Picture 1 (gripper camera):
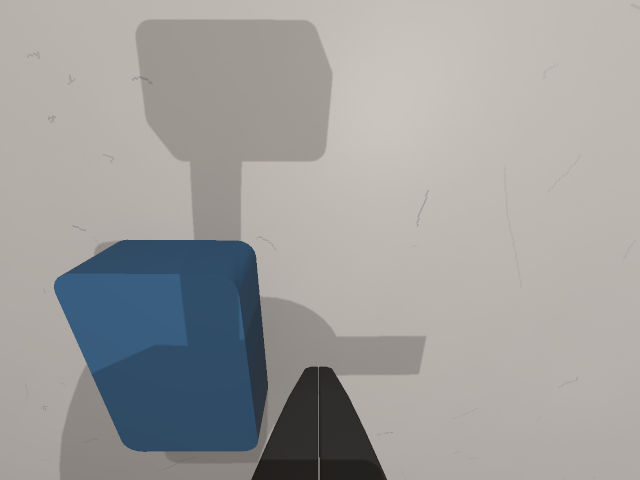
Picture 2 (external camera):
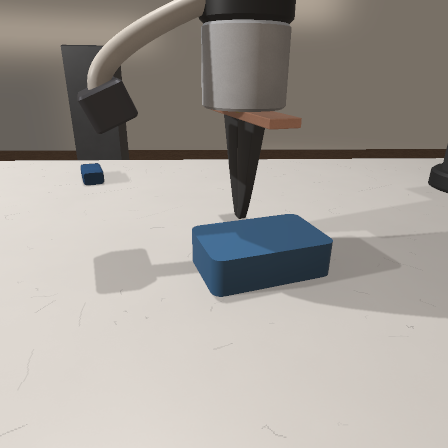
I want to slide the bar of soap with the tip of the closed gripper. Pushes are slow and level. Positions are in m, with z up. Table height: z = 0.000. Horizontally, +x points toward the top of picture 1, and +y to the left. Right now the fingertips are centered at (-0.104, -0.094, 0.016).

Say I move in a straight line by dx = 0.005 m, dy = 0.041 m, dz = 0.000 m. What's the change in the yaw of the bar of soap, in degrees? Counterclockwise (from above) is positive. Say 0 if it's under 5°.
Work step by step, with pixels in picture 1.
The push goes from (318, 371) to (212, 363).
In picture 1, it goes mostly left.
The center of mass is at (187, 351). Projected to the push's height, it's at (182, 359).
The push's line passes through the center of mass.
Pushing left, through the center of mass, slides it with almost no turn.
Answer: 0

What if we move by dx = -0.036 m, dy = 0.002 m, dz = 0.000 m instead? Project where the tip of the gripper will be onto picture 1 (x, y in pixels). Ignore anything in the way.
(314, 429)
